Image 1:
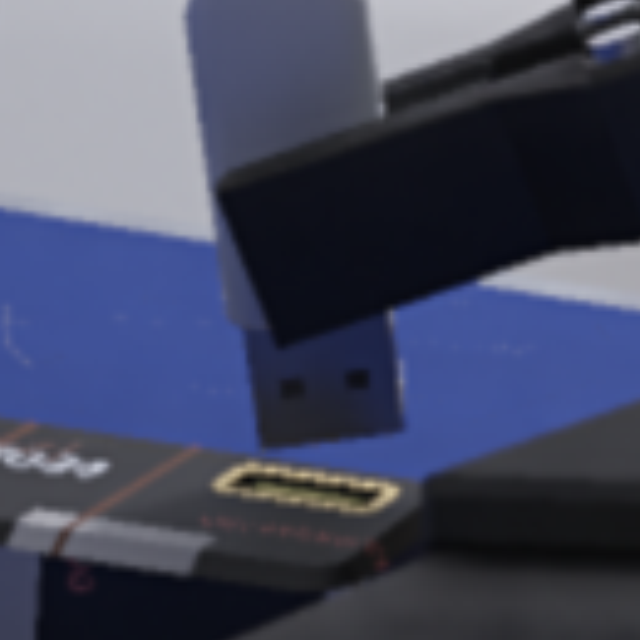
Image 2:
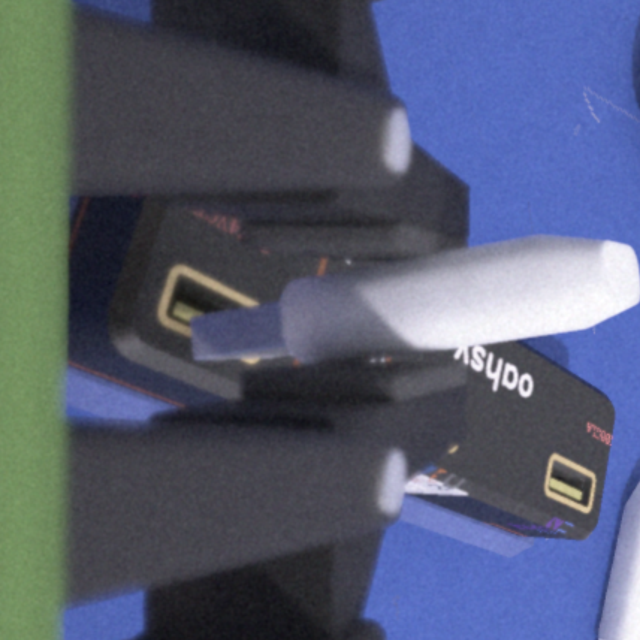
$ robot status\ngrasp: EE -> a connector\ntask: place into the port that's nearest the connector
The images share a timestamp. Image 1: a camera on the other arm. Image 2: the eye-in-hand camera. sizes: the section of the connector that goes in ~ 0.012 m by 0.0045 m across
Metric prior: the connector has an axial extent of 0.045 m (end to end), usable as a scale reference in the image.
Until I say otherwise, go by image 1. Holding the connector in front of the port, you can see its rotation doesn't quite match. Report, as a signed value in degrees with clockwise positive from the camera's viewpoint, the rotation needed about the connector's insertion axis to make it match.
+22 degrees
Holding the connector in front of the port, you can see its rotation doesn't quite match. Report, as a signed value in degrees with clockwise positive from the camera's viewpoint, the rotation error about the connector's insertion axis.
-22 degrees
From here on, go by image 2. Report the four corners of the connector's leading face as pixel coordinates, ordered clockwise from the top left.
[187, 316], [264, 318], [268, 358], [192, 360]
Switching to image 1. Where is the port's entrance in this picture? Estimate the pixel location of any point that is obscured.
[306, 488]
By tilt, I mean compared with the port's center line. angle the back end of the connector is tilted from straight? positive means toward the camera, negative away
+6°
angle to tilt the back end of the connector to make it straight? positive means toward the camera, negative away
-6°
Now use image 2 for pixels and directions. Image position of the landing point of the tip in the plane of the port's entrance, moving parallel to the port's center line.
[204, 339]
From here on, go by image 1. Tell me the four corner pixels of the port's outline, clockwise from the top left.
[221, 487], [248, 469], [390, 490], [365, 508]
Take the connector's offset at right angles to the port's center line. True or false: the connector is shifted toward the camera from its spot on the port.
False
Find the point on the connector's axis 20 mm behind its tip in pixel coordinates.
[305, 219]
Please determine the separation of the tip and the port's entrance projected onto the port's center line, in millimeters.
4
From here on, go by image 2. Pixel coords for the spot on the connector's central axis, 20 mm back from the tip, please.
[389, 312]
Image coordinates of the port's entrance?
[217, 315]
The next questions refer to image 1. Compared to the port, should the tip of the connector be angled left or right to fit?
Left.
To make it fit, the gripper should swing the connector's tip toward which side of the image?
Left
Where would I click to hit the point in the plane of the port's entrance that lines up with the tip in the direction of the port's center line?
[330, 479]
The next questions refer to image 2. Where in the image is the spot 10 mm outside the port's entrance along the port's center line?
[280, 311]
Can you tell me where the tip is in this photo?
[230, 338]
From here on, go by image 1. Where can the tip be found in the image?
[334, 433]
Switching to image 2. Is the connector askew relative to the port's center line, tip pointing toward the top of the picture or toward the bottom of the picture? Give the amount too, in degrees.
5° down
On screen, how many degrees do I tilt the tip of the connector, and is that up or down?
5°, up
